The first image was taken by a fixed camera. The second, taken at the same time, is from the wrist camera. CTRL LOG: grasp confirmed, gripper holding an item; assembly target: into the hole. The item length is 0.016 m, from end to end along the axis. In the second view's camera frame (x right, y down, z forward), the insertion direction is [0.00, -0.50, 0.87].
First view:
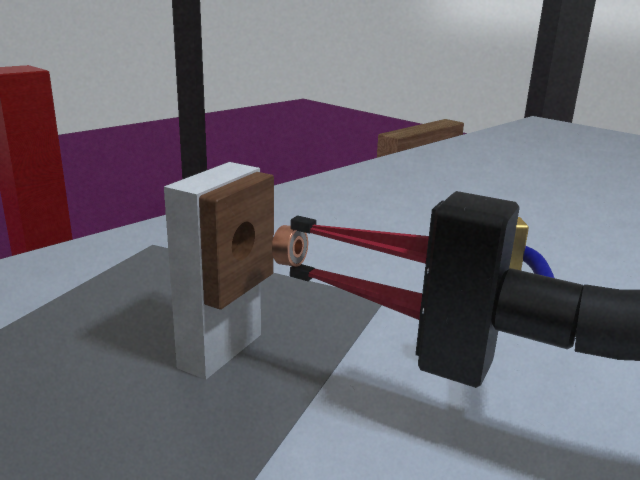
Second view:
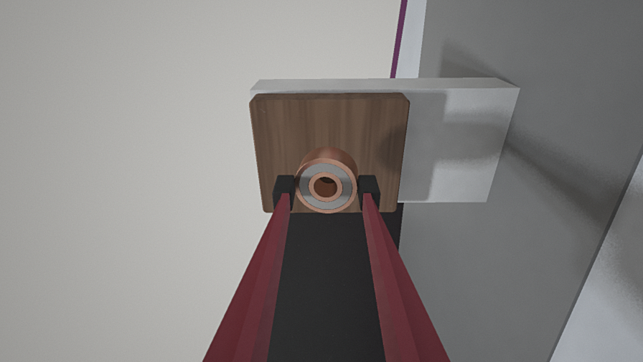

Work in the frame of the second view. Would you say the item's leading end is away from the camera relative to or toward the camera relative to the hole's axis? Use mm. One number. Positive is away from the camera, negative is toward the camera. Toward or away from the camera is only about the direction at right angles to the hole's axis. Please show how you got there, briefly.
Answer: The second view: leading end at [328, 173], hole at [326, 171]
The first view: leading end at [282, 244], hole at [243, 241]
Let g be the gap along the axis, d the offset away from the second view's camera, and s the offset to the right in the second view
s ≈ 1.4 mm
In the second view it looks 1.7 mm out along the axis: 0.46 g + 0.89 d - 0.01 s = 1.7
In the first view it looks 34.2 mm out along the axis: 0.84 g - 0.47 d + 0.25 s = 34.2
Solving: g = 32.1 mm, d = -14.7 mm
Answer: -14.7
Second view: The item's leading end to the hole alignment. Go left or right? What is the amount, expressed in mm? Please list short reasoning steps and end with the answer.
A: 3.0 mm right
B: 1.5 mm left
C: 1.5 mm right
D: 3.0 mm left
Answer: Leading end at [328, 173], hole at [326, 171]
Gap along the axis ≈ 31.8 mm
Pushed straight in, it lands at [328, 151]
Its miss has a component of 2.1 px right
Scale that way ≈ 1.44 px/mm
Offset = 2.1 / 1.44 = 1.5 mm
Answer: B
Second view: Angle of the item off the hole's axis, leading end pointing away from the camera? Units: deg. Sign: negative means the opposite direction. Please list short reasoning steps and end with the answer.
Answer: Leading end at [328, 173]
10 mm back along its center line: [326, 182]
If it were straight, that would be at [328, 182]
The difference has a component of 0.0 px toward the camera
At about 1.53 px/mm, that's 0.0 / 1.53 = 0.0 mm
Its rear end leans asin(0.0 / 10) = 0° that way
Answer: 0
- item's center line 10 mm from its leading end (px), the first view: [292, 246]
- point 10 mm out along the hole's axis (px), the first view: [253, 243]
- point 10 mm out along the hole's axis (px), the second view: [326, 177]
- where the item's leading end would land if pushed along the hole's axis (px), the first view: [253, 237]
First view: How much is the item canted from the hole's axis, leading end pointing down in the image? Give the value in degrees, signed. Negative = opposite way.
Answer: +6
